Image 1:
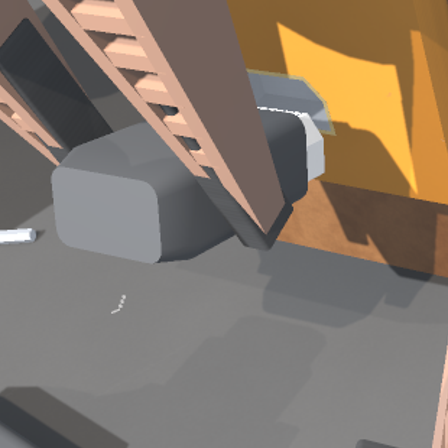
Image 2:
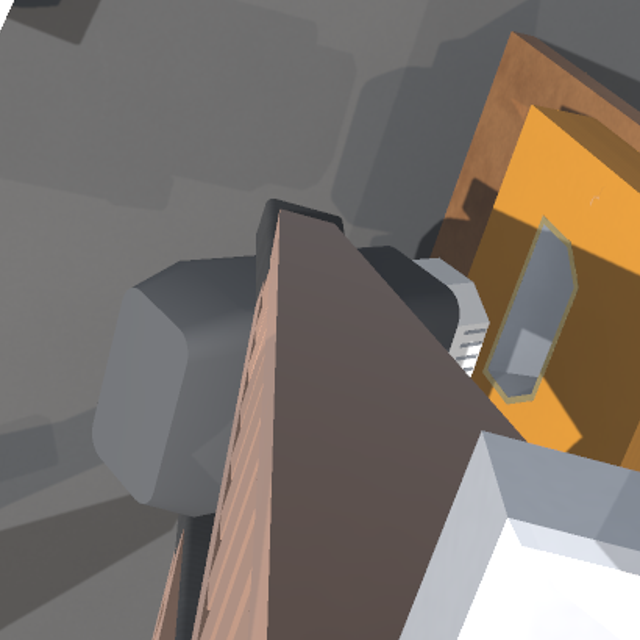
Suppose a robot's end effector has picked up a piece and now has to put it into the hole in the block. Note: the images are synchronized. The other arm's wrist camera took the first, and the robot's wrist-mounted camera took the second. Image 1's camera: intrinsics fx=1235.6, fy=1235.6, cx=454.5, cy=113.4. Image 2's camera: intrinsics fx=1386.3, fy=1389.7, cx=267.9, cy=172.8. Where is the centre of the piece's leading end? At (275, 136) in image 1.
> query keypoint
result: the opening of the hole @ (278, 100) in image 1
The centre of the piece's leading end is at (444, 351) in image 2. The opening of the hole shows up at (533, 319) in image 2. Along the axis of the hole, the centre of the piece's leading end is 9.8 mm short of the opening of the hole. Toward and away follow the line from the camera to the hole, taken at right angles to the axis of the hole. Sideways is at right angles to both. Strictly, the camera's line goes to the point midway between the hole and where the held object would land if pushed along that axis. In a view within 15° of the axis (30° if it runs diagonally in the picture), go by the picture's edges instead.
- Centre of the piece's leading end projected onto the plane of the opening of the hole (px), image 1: (305, 105)
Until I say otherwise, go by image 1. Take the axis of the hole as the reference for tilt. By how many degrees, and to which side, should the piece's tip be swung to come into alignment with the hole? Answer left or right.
14 degrees, left
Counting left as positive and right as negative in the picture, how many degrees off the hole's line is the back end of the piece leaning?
14°
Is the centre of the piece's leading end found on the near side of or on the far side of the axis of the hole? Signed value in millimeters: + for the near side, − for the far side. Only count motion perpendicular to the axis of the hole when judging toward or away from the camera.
4.4
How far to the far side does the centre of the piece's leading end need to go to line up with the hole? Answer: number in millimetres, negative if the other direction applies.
4.4
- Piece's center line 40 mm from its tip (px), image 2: (167, 391)
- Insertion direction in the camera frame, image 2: [0.93, 0.17, 0.34]
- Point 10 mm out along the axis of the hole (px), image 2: (460, 307)
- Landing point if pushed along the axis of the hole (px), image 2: (515, 362)
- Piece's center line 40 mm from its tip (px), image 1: (122, 207)
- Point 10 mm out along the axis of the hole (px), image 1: (247, 131)
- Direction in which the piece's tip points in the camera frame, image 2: [0.79, -0.02, 0.62]
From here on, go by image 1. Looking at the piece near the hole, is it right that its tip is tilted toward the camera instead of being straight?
No
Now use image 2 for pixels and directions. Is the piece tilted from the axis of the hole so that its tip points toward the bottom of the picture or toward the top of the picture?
Up
